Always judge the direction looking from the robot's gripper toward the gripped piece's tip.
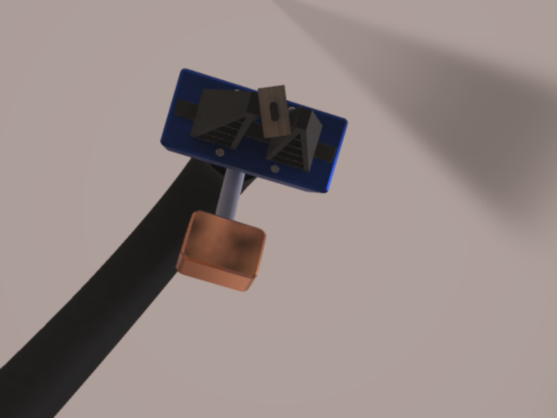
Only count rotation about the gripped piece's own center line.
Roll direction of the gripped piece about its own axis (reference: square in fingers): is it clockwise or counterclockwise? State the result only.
Clockwise

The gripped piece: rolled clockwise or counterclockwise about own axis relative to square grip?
Clockwise
